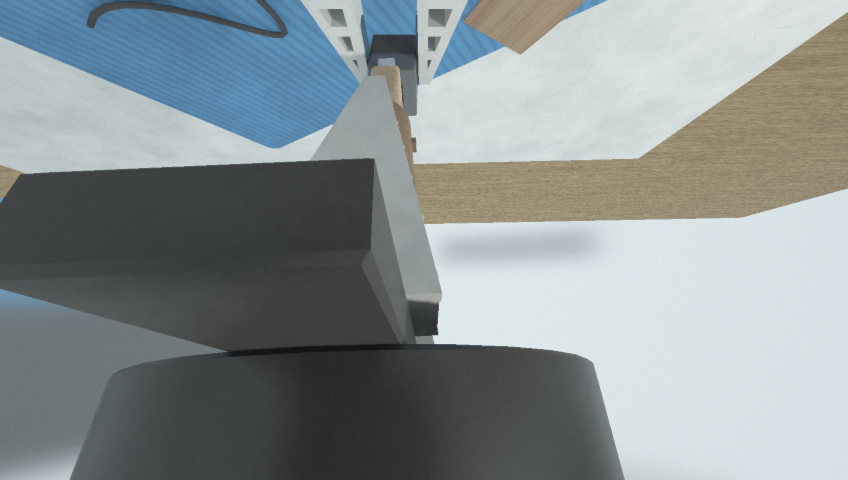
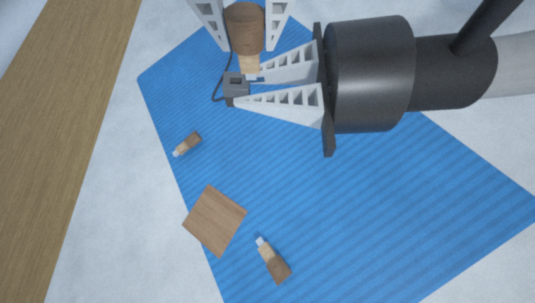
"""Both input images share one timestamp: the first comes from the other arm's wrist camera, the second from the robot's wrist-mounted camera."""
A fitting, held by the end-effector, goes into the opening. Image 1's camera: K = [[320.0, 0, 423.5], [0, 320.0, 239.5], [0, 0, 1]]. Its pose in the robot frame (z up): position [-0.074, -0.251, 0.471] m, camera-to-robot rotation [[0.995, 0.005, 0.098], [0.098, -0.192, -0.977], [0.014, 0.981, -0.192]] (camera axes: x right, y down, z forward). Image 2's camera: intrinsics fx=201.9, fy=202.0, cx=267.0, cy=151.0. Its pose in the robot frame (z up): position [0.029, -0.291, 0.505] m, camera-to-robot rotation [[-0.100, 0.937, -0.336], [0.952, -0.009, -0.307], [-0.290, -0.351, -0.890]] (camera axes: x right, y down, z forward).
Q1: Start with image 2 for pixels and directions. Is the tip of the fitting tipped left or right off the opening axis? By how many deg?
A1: 3 degrees right

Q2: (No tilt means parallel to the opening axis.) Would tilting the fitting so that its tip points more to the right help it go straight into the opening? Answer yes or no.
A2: no

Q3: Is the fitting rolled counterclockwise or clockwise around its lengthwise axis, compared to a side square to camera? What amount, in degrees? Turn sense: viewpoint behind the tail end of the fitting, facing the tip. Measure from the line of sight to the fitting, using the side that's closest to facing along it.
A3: Hard to tell from this view: somewhere between 26 degrees clockwise and 4 degrees counterclockwise. A closer look or another angle would help.

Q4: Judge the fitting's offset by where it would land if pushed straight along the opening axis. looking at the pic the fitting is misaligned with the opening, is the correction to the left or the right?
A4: to the left

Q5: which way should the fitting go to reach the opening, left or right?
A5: left

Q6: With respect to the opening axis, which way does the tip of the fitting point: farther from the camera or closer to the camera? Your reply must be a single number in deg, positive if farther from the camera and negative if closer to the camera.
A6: 2

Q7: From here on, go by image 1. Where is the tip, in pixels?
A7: [387, 68]

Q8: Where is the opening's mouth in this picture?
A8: [393, 95]

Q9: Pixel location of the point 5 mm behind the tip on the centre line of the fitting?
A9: [387, 77]

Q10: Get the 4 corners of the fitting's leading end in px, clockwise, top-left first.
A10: [378, 58], [394, 57], [396, 78], [381, 79]

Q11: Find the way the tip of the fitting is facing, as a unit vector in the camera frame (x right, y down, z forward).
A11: [-0.04, -0.88, 0.46]

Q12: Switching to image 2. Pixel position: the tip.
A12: [251, 77]

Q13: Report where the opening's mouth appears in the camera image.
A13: [235, 80]

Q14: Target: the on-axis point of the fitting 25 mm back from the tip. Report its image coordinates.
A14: [248, 51]

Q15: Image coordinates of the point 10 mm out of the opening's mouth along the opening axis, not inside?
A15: [234, 70]

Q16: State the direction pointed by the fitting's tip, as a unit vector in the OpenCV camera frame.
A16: [0.00, 0.34, 0.94]

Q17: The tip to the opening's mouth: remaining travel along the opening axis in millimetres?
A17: 3 mm

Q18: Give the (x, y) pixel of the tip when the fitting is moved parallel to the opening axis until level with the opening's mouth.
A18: [251, 79]

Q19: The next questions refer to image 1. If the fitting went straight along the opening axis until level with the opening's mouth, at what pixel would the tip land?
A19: [388, 64]
